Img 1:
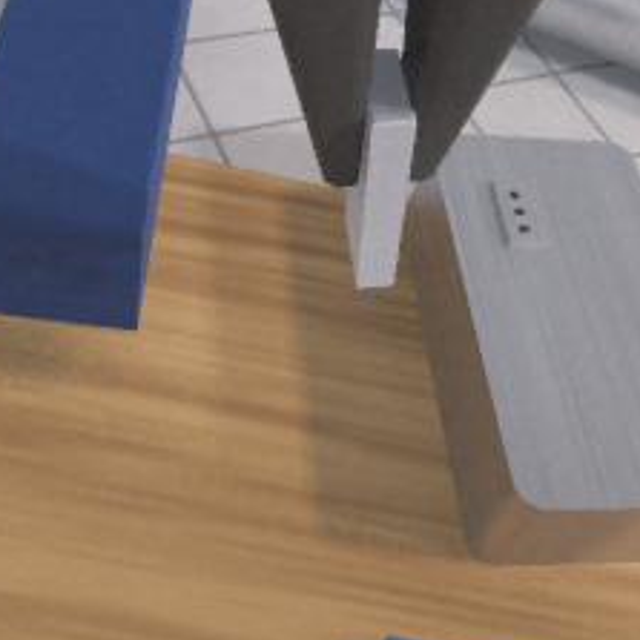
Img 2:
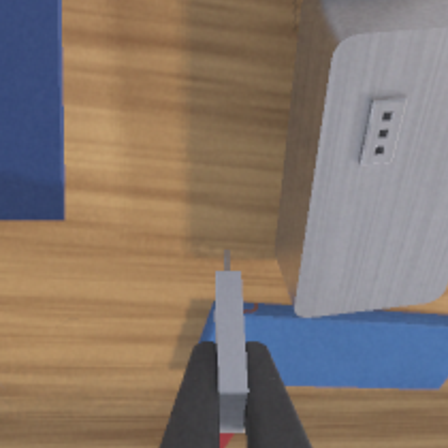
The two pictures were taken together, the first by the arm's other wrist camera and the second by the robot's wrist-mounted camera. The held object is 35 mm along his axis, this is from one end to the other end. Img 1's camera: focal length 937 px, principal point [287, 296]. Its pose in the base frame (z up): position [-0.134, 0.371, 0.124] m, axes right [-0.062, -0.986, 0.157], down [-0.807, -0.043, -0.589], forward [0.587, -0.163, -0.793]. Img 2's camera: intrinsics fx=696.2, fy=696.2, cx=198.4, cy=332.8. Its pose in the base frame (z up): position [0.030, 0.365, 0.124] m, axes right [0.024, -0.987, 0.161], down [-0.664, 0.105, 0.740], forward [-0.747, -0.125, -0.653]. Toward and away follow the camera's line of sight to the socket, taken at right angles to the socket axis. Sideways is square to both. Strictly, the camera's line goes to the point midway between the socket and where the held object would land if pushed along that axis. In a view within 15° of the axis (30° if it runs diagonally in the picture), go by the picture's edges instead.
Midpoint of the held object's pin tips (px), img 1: [364, 286]
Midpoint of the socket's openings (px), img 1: [519, 210]
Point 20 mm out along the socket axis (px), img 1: [570, 116]
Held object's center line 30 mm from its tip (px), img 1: [382, 117]
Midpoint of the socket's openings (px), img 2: [383, 134]
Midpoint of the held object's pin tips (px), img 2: [226, 265]
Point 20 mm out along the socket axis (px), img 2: [425, 202]
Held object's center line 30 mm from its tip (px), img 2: [231, 391]
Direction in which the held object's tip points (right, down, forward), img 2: [0.00, -0.75, 0.67]
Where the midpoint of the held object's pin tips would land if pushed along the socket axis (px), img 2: [219, 241]
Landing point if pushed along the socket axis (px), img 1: [353, 318]
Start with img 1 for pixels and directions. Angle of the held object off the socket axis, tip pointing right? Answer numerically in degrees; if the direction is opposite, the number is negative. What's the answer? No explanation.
8
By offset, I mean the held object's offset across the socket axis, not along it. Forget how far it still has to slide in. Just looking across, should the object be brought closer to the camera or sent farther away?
farther away
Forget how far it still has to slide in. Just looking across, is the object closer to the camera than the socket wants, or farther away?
closer
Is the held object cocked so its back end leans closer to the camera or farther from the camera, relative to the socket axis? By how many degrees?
Closer, 4°
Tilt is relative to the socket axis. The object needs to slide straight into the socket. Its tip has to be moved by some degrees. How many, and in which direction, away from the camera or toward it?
4 degrees, toward the camera.
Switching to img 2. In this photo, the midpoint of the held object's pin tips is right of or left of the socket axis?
Left
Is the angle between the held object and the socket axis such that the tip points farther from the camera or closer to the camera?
Farther
